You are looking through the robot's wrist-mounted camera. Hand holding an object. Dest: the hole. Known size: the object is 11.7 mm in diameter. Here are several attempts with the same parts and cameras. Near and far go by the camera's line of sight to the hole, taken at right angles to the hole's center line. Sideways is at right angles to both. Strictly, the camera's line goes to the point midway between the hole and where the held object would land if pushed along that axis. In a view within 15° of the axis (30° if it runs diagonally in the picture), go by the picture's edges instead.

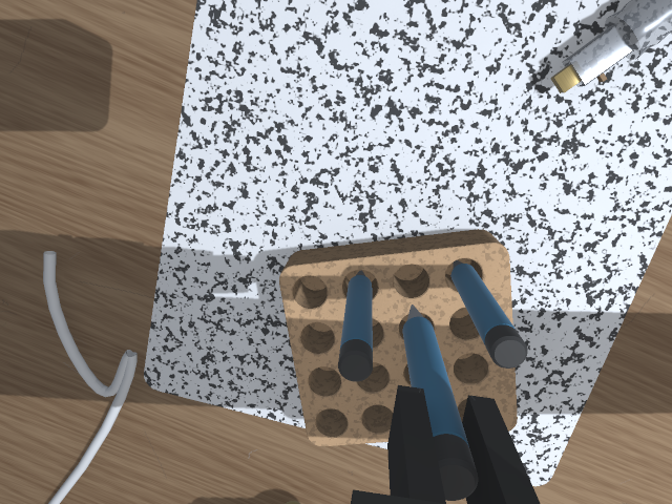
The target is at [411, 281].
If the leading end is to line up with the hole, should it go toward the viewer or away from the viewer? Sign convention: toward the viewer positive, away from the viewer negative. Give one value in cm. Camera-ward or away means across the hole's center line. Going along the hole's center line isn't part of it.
+0.18
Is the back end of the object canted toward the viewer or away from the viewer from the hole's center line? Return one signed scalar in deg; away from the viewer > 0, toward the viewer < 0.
0.0
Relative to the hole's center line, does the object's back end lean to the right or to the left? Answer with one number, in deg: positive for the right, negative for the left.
+0.1
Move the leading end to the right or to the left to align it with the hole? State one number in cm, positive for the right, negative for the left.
+0.21
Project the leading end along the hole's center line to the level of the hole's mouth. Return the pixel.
[407, 286]
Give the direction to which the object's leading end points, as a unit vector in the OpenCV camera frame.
[0.07, -0.27, 0.96]
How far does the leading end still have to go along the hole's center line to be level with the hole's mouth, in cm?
2.49 cm

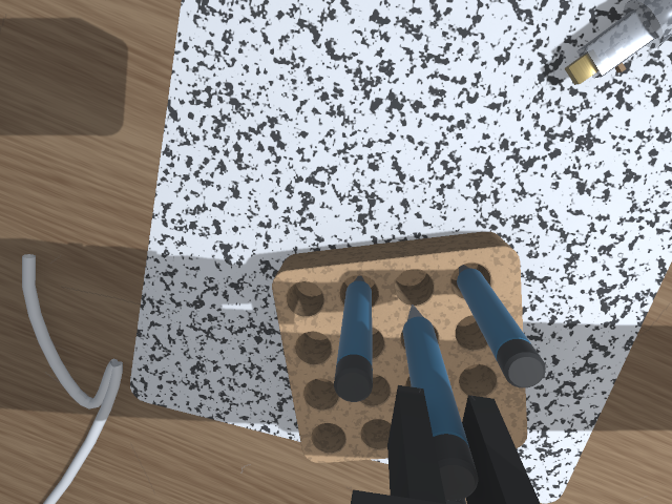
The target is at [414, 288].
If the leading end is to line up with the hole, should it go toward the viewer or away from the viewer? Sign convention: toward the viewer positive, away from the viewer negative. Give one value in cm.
+0.44
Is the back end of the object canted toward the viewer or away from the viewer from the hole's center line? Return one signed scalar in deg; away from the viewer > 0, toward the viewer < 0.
0.0
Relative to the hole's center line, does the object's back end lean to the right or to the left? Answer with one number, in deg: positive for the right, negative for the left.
0.0
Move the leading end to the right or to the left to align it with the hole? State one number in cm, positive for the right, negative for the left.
+0.25
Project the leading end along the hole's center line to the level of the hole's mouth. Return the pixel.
[410, 298]
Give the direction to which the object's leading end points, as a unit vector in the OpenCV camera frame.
[0.07, -0.27, 0.96]
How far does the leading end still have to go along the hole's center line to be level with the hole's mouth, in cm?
0.89 cm

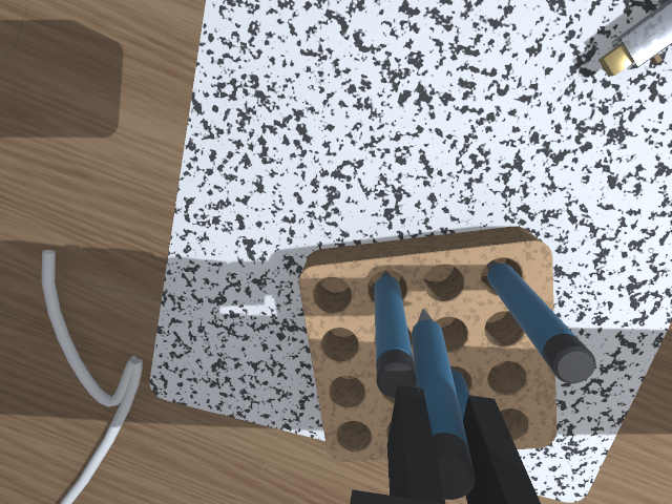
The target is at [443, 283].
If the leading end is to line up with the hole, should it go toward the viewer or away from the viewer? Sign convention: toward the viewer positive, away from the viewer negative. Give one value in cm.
+0.58
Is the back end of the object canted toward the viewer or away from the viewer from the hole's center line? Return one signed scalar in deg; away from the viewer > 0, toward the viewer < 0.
-2.2
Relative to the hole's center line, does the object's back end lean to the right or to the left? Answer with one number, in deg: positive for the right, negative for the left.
-2.4
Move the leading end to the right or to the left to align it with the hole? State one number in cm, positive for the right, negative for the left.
+1.21
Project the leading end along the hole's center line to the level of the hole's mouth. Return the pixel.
[421, 303]
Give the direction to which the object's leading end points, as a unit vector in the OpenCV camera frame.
[0.13, -0.25, 0.96]
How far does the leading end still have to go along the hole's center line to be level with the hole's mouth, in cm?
0.72 cm

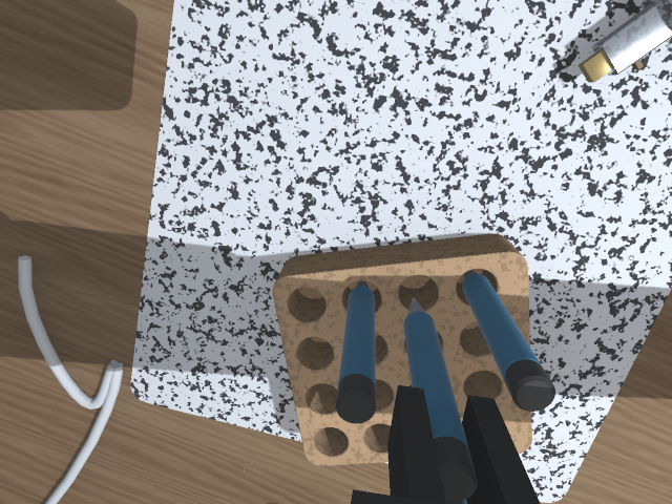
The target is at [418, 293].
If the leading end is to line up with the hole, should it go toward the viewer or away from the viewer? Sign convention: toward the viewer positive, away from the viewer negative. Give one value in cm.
+0.04
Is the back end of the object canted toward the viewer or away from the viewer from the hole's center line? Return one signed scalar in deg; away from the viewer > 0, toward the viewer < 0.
-0.1
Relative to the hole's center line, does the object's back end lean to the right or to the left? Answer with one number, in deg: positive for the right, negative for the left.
+0.1
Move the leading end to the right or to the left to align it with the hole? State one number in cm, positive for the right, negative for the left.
+0.25
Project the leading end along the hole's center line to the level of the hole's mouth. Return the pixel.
[412, 295]
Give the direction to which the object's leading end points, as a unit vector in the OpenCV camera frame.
[0.08, -0.31, 0.95]
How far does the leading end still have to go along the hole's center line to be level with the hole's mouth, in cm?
0.31 cm

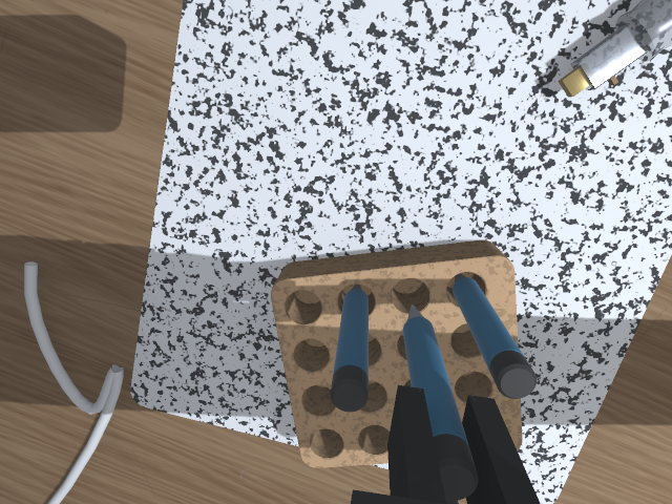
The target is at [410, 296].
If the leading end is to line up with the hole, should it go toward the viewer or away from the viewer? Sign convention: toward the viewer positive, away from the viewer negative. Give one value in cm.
0.00
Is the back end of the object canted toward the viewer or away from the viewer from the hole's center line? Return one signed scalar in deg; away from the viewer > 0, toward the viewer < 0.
0.0
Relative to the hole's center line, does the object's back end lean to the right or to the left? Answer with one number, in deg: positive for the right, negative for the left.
0.0
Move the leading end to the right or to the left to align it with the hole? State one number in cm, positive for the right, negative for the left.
0.00
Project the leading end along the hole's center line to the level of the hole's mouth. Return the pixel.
[410, 296]
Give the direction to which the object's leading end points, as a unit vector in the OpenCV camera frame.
[0.07, -0.27, 0.96]
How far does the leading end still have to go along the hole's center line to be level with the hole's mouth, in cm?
1.09 cm
